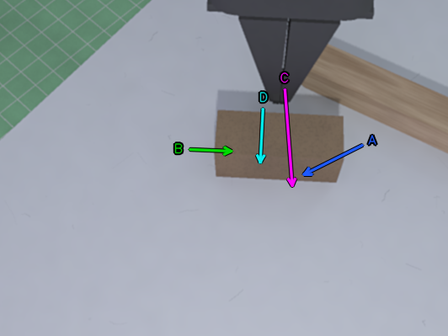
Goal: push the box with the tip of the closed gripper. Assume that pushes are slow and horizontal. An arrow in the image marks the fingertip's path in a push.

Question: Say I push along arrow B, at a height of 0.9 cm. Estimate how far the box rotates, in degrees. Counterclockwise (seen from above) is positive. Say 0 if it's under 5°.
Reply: 0
